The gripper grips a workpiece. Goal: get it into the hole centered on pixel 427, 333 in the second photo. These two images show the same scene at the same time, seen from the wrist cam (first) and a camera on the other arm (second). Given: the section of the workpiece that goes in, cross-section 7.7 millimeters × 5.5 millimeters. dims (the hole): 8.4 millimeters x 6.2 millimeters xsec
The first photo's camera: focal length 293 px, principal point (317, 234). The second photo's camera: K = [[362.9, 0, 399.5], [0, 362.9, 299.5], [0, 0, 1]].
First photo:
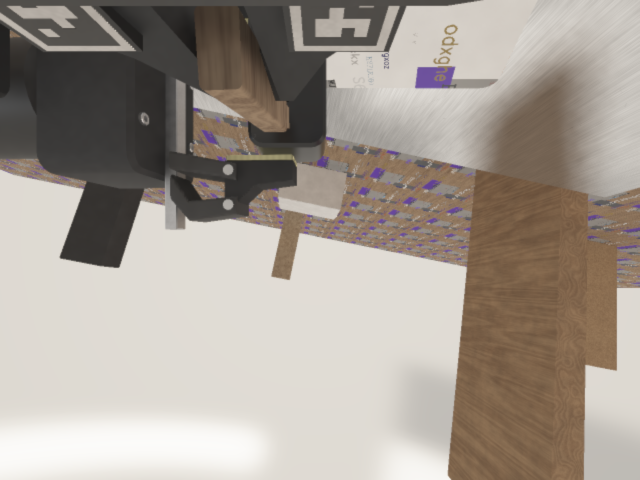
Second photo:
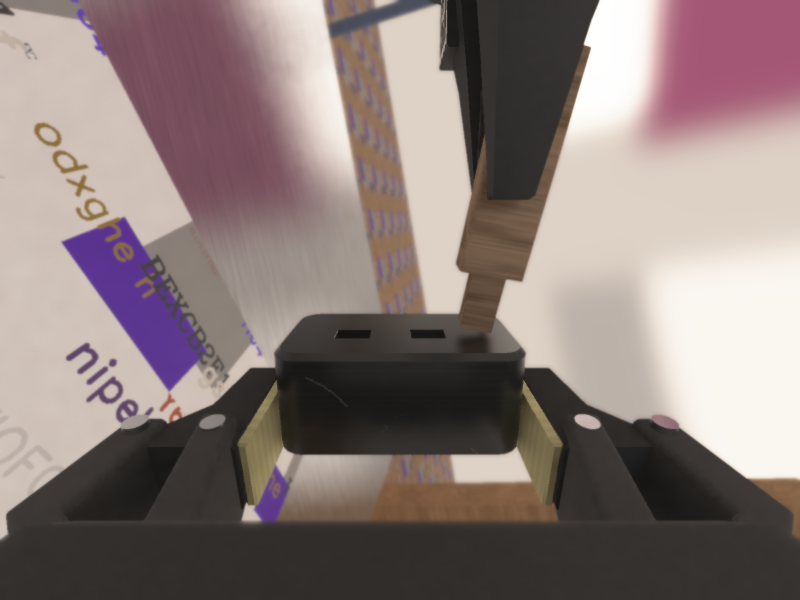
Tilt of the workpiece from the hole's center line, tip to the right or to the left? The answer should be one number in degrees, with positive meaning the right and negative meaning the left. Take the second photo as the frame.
-10.1
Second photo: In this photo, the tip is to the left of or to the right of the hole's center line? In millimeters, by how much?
Right, 11.3 mm
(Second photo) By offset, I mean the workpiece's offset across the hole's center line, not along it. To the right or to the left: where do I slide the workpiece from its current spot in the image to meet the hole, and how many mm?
To the left, 11.3 mm
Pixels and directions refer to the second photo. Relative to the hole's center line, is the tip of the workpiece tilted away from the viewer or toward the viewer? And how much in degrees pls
Away, 3.5°
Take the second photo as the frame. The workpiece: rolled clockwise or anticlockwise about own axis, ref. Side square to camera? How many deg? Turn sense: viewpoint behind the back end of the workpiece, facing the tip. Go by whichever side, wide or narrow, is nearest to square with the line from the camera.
Anticlockwise, 16.0°
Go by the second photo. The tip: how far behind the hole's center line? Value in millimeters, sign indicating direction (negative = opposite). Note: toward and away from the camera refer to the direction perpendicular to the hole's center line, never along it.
+2.6
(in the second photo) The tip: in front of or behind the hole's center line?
Behind
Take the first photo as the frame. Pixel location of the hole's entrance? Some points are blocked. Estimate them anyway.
(280, 91)
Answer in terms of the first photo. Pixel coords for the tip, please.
(282, 118)
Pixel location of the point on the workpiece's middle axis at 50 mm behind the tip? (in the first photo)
(237, 69)
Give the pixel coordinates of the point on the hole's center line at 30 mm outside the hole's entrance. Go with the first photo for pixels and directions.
(268, 41)
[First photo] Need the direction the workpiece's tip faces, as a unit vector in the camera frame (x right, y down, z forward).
[0.08, -0.17, 0.98]
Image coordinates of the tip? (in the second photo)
(473, 326)
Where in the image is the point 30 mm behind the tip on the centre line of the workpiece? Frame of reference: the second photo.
(505, 205)
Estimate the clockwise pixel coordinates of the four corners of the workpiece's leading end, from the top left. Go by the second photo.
(457, 320), (486, 324), (491, 333), (460, 328)
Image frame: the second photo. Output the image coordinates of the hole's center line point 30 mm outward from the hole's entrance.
(430, 209)
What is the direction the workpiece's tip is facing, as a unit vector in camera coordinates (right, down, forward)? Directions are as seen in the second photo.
[-0.17, 0.93, 0.34]
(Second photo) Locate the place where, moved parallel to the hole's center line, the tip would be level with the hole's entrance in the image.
(473, 332)
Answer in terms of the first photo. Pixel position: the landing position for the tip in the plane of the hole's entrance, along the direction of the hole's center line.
(282, 120)
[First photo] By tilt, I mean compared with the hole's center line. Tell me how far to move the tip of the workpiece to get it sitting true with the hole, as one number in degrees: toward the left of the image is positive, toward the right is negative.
7.2°
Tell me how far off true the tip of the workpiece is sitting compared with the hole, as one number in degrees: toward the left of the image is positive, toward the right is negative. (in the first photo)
-7.2°
